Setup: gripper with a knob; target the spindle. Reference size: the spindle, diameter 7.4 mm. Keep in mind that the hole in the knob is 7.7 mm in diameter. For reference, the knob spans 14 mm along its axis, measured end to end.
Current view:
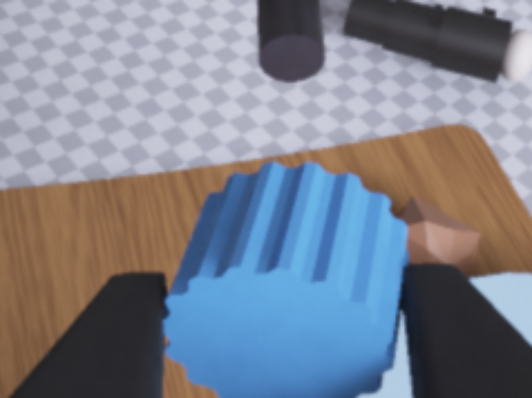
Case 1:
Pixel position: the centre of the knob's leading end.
(302, 241)

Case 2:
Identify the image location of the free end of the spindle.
(292, 59)

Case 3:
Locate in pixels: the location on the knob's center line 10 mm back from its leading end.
(282, 318)

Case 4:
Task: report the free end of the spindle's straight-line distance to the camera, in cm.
11.5 cm

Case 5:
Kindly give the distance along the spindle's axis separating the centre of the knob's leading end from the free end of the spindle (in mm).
24.9 mm

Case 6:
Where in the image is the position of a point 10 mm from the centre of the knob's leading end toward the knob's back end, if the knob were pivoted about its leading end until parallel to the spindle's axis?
(307, 331)

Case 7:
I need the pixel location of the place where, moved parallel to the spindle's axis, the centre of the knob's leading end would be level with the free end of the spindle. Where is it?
(292, 58)

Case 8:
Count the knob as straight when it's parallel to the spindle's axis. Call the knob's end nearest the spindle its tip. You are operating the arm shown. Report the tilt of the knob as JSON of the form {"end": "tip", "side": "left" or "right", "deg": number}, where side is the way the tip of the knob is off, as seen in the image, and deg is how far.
{"end": "tip", "side": "right", "deg": 12}

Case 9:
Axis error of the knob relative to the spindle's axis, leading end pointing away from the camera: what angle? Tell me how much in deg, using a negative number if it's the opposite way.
11

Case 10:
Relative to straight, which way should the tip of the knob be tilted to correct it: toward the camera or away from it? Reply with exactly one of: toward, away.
toward

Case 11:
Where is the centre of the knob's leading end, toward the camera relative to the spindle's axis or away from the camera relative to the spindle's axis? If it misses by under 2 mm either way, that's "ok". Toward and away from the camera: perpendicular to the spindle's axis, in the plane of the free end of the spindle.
ok

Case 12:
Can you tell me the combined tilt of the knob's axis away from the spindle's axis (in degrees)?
16°
